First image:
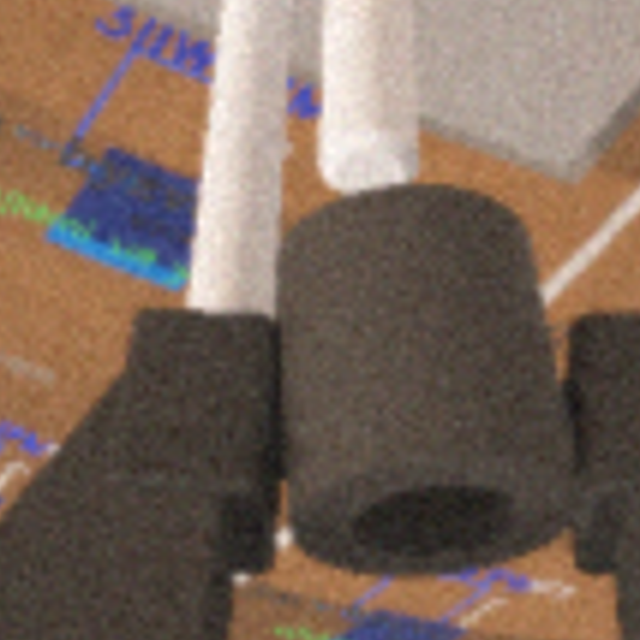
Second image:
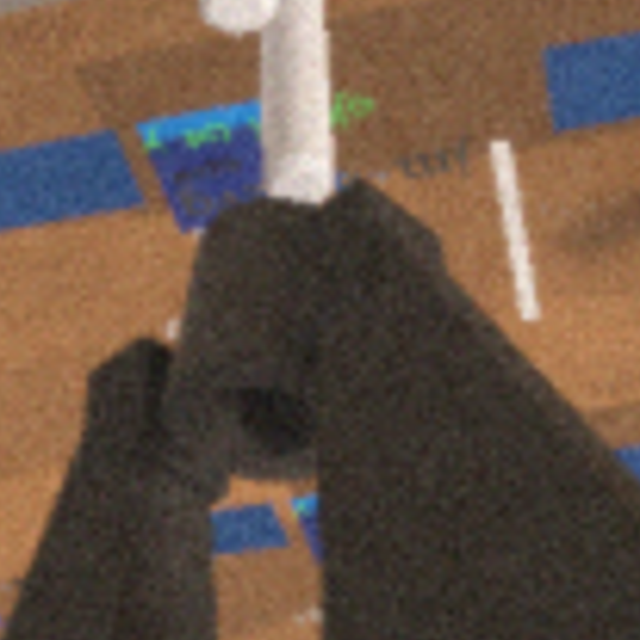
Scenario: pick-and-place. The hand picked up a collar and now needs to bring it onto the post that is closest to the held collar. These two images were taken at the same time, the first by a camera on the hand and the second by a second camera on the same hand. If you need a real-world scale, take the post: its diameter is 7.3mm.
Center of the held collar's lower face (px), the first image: (403, 258)
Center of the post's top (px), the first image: (369, 173)
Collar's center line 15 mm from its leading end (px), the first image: (426, 440)
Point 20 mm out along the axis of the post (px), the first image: (373, 386)
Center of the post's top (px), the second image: (298, 188)
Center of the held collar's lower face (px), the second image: (284, 260)
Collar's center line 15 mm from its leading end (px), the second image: (267, 374)
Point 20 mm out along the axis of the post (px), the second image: (302, 335)
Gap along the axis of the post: 8.7 mm
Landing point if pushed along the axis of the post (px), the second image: (283, 200)
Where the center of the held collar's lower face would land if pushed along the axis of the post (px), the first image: (399, 172)
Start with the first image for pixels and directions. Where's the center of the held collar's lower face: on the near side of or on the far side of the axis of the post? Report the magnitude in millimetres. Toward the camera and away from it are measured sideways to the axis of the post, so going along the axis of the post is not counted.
0.1 mm to the near side
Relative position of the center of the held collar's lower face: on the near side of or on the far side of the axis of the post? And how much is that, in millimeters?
0.1 mm to the near side
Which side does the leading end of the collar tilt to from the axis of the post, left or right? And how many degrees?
4° left
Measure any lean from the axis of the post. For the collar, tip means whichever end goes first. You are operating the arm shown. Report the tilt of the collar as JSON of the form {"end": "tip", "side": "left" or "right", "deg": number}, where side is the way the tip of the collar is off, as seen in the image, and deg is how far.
{"end": "tip", "side": "left", "deg": 4}
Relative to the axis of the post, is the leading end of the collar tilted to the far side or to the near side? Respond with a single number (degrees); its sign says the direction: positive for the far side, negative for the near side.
-6
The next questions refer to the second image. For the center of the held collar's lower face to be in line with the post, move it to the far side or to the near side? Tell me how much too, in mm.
1.6 mm to the near side
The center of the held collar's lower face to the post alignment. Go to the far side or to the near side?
Near side
